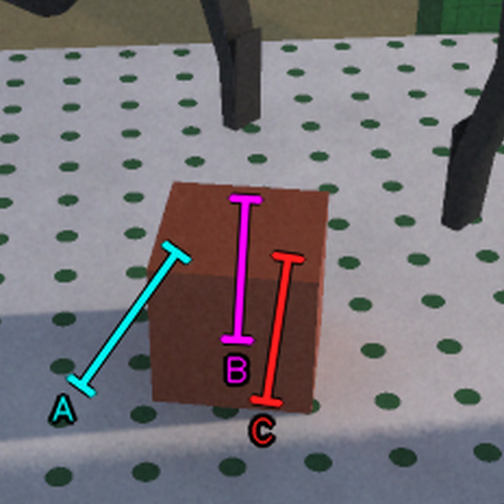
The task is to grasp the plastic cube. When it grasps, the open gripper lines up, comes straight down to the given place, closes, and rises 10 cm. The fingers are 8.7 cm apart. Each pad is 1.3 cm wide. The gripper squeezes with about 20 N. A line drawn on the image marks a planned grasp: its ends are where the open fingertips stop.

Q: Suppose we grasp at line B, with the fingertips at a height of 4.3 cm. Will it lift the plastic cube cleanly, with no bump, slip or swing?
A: Yes.
